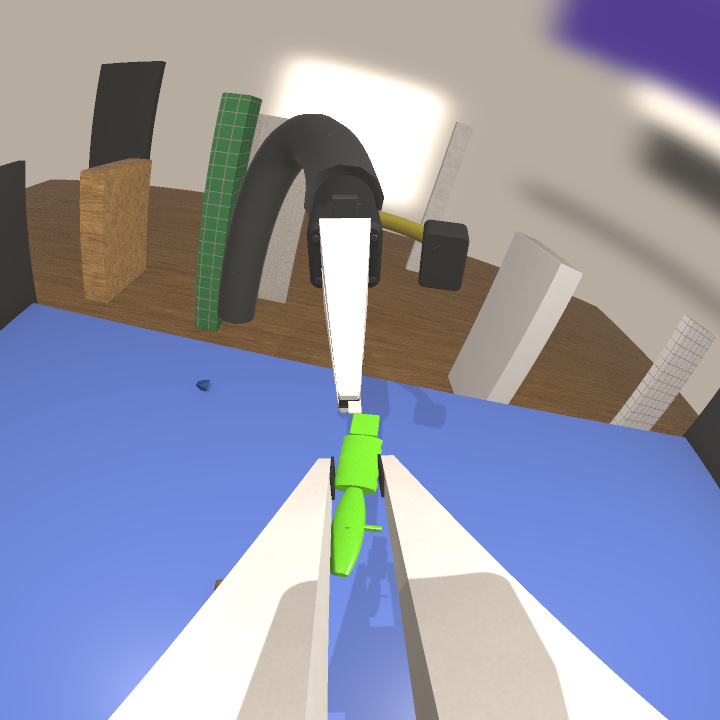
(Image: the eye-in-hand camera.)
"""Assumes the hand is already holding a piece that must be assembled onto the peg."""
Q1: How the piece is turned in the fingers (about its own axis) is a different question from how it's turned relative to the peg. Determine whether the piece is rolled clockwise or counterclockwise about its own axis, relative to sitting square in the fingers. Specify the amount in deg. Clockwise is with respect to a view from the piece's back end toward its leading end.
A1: Clockwise, 3°
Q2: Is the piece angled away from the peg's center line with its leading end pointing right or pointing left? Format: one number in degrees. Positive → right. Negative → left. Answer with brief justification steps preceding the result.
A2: Leading end at (366, 419)
50 mm back along its center line: (348, 524)
If it were straight, that would be at (375, 525)
The difference has a component of 27.1 px left
At about 3.18 px/mm, that's 27.1 / 3.18 = 8.5 mm
Its back end leans asin(8.5 / 50) = 10° that way, so its leading end points right
So: +10
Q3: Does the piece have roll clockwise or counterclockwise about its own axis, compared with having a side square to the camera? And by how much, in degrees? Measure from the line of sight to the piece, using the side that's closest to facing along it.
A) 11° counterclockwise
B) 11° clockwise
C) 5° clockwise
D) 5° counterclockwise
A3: D
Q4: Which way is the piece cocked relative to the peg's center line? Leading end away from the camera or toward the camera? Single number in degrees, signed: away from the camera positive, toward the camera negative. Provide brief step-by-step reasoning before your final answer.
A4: If it were straight, the piece would be seen about 44° from end-on
It's seen about 43° from end-on
Its back end leans 44 - 43 = 1° toward the camera, so its leading end points away from the camera
So: +1
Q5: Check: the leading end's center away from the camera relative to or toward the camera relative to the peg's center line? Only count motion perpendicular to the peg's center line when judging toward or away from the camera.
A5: Toward
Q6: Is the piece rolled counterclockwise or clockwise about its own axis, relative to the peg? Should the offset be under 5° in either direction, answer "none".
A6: none
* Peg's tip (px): (355, 413)
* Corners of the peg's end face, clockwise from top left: (348, 412), (361, 411), (361, 413), (348, 414)
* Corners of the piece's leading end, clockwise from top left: (353, 412), (379, 414), (378, 426), (353, 423)
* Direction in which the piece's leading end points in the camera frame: [0.12, -0.54, 0.83]
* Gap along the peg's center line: 5.4 mm
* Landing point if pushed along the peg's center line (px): (365, 410)
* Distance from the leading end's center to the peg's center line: 4.6 mm
